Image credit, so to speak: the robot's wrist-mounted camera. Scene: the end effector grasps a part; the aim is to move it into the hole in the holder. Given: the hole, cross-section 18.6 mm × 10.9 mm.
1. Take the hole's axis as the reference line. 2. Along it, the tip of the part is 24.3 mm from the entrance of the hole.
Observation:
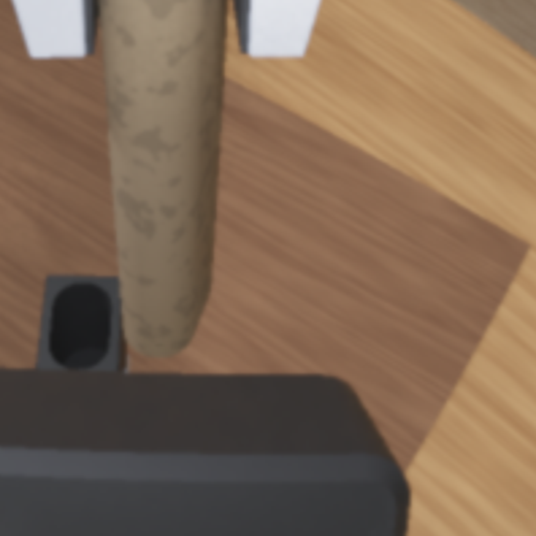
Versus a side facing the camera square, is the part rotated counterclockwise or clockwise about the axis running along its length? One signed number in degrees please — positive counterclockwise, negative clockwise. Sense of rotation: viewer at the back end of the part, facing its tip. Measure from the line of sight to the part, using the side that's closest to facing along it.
-20
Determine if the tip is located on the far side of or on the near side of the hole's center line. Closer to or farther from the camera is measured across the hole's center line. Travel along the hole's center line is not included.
Near side
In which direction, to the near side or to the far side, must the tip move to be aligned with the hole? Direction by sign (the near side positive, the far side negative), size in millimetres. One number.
-12.7
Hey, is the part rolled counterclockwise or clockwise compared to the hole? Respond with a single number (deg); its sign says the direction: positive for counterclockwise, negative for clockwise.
-18
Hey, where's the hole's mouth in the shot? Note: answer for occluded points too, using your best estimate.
[80, 324]
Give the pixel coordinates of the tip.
[168, 305]
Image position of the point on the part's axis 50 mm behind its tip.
[167, 59]
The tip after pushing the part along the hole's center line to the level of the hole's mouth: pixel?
[166, 382]
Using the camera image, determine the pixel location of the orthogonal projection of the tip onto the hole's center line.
[70, 243]
